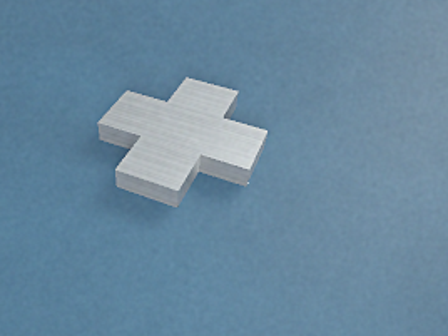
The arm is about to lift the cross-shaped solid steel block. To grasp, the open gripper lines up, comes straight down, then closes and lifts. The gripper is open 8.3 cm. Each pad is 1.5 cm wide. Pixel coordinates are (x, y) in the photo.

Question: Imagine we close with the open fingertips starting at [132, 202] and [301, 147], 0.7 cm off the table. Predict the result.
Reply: It slips out as the fingers close.
